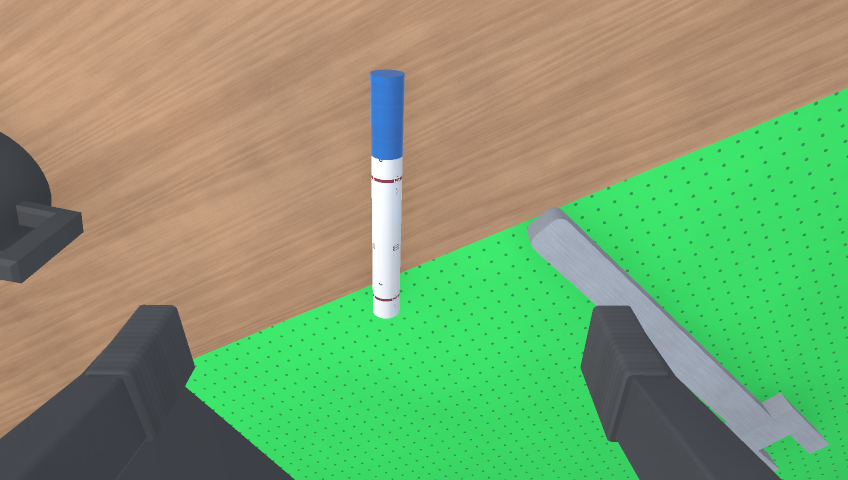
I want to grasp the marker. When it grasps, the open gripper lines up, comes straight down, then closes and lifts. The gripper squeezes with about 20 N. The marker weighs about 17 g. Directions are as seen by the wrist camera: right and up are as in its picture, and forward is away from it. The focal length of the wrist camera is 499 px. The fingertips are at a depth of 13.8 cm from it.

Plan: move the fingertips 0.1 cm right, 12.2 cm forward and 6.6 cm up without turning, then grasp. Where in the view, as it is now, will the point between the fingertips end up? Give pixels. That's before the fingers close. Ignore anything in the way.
[406, 165]

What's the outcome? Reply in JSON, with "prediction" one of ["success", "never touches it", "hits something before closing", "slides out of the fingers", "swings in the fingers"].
{"prediction": "success"}

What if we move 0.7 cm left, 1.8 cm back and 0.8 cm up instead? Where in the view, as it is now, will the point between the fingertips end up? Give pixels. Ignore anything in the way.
[351, 319]

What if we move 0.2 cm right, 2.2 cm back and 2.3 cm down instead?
[387, 455]
